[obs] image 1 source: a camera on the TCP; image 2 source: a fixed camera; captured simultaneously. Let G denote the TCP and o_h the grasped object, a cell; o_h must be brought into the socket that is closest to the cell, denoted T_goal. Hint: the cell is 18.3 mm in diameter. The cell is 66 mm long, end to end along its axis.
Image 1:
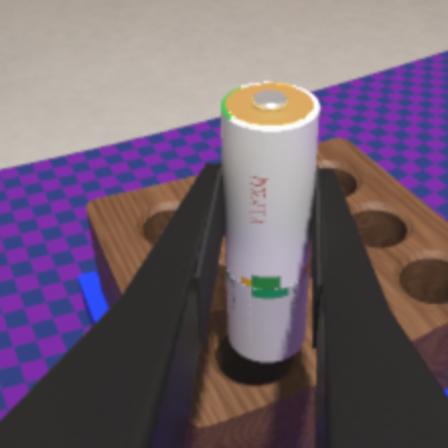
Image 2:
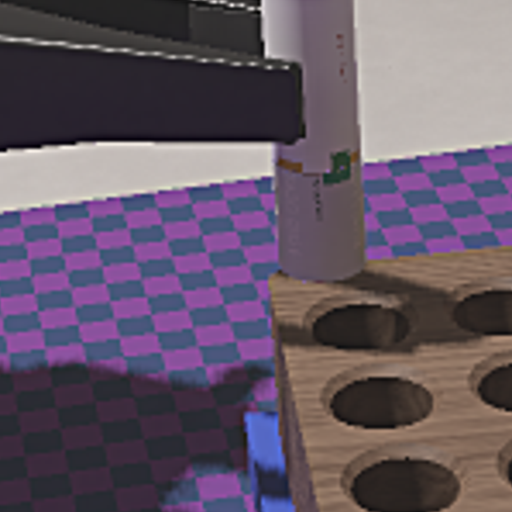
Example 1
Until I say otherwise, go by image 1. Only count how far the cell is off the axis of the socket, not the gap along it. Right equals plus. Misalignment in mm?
3.1 mm
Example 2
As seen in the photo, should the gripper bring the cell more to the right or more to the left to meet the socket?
It should bring it more to the left.
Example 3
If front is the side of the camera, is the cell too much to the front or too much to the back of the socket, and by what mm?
Too much to the front, 6.4 mm.
